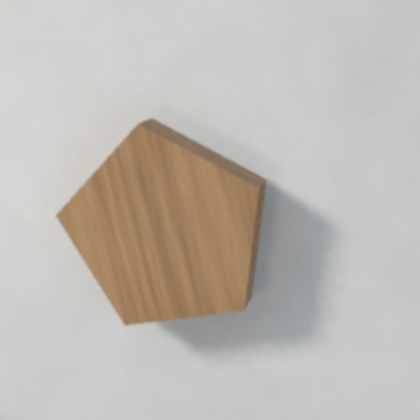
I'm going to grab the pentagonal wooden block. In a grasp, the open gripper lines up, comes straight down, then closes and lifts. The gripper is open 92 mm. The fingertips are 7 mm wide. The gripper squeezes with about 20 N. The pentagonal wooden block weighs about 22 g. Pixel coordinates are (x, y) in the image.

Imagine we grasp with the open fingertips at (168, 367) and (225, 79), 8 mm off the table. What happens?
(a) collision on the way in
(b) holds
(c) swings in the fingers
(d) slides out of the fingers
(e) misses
b
